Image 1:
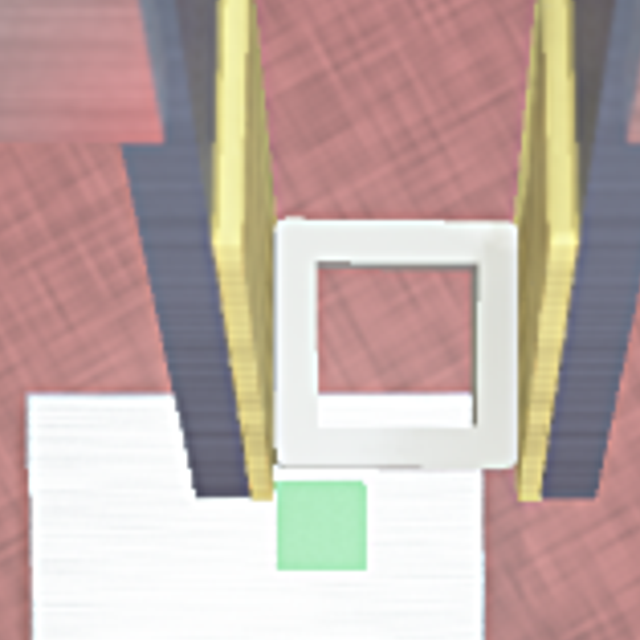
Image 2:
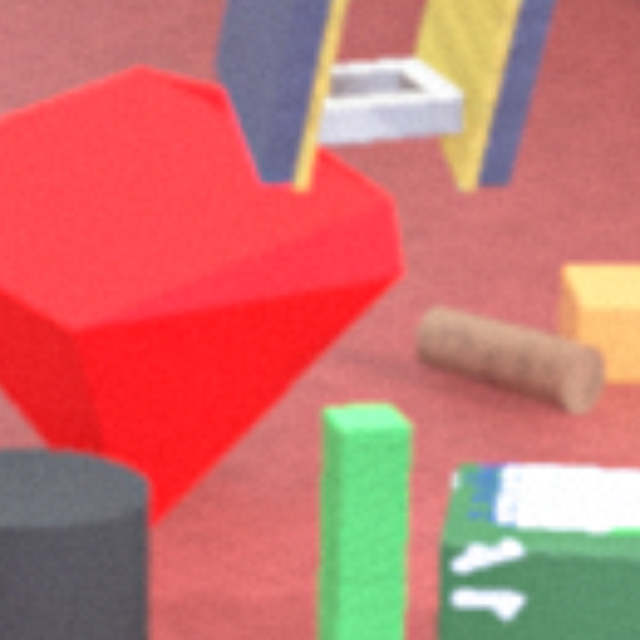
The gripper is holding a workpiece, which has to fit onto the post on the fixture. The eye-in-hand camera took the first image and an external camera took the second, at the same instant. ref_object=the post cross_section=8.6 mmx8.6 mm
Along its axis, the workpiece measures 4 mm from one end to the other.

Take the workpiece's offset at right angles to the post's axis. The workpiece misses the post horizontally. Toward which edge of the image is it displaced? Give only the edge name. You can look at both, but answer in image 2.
left
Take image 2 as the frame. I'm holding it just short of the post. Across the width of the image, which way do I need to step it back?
To the right.
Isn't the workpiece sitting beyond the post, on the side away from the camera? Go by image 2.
No
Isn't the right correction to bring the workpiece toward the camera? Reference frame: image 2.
No
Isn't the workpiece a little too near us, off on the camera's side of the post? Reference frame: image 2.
Yes
